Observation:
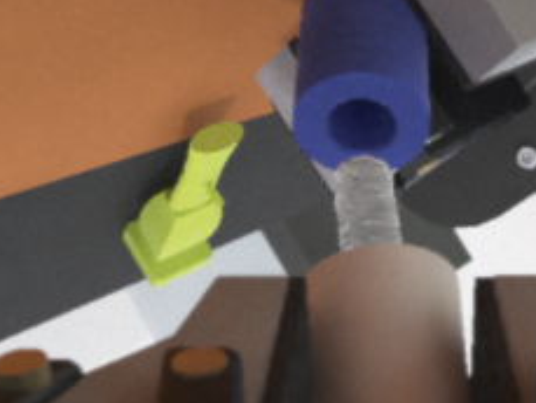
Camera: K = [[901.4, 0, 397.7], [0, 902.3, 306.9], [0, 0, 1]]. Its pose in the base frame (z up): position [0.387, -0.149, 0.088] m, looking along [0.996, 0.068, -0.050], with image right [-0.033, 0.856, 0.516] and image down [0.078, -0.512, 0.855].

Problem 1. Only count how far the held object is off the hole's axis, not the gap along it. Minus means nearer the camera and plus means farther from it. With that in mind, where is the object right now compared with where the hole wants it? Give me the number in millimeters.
+3.8 mm
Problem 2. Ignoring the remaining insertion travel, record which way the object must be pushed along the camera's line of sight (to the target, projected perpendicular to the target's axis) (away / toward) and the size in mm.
Toward, 3.8 mm
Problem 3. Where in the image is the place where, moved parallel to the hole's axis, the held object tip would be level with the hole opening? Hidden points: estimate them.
(362, 147)
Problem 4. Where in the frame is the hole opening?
(361, 127)
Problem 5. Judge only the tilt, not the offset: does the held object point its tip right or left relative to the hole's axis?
left
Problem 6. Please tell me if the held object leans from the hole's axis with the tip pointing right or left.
left
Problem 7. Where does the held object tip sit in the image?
(362, 175)
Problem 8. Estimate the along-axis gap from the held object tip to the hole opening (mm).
5.2
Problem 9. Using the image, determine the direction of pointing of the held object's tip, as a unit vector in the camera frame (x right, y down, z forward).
[-0.12, -0.81, 0.58]
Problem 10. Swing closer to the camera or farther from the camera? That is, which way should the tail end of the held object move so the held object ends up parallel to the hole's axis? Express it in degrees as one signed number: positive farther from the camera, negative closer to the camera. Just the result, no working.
+1
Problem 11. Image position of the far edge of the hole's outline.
(360, 152)
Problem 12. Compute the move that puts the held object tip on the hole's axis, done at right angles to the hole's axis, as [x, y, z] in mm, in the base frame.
[-3.3, 0.8, -1.8]
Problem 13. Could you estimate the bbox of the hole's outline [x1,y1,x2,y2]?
[326, 100, 395, 152]
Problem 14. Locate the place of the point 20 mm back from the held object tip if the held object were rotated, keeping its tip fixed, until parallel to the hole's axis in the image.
(360, 296)
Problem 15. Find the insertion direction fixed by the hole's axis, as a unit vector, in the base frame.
[0.51, 0.45, -0.73]
